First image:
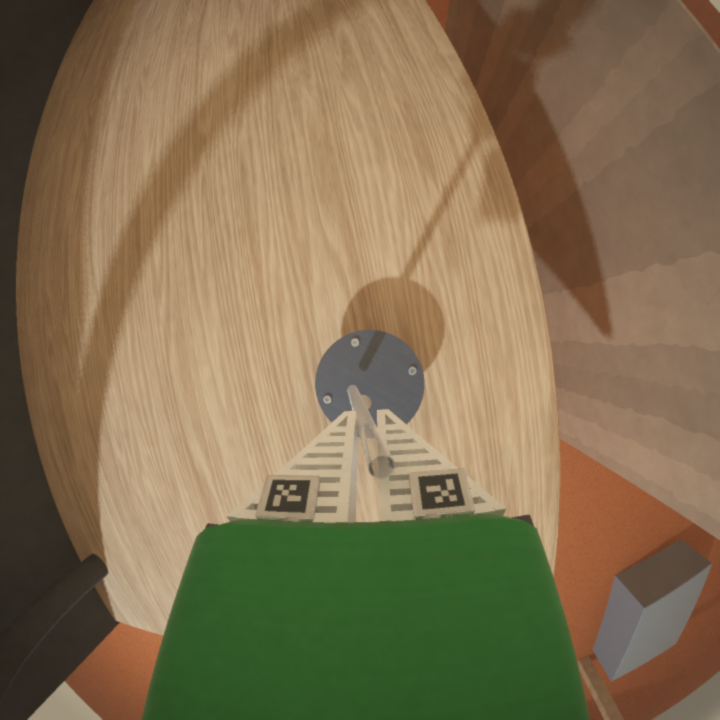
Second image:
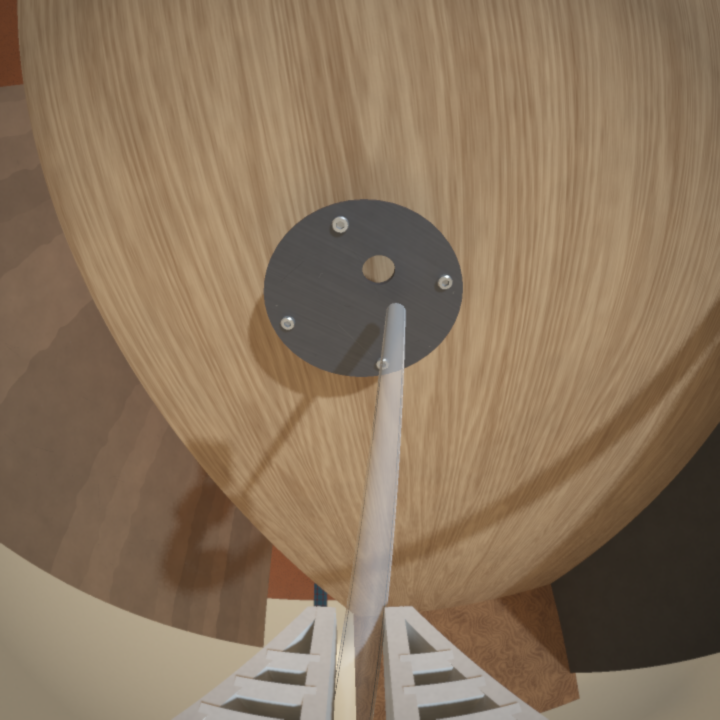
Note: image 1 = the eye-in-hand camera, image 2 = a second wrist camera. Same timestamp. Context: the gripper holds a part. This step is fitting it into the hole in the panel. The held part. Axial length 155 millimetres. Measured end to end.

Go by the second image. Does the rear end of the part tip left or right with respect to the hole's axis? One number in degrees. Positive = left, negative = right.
9
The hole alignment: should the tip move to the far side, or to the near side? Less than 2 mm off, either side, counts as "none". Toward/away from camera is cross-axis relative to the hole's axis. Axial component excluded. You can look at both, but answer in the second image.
near side
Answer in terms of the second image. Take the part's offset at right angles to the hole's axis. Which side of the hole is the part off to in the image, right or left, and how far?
Right, 3.3 mm
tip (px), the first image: (352, 389)
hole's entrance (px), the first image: (363, 403)
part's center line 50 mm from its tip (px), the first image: (356, 401)
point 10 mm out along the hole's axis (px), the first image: (362, 405)
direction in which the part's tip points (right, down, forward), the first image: [-0.07, -0.05, 1.00]
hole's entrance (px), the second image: (378, 270)
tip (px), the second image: (396, 311)
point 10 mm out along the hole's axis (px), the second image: (380, 281)
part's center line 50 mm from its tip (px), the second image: (388, 408)
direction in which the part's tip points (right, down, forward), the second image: [0.12, -0.63, 0.77]
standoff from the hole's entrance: 11.0 mm
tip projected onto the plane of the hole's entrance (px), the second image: (392, 297)
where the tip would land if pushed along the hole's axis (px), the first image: (353, 387)
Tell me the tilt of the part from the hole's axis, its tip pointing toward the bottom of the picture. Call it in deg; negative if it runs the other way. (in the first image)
1
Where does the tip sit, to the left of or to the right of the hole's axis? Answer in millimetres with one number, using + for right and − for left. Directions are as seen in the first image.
-6.9
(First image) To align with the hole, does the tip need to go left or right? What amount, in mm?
right, 6.9 mm
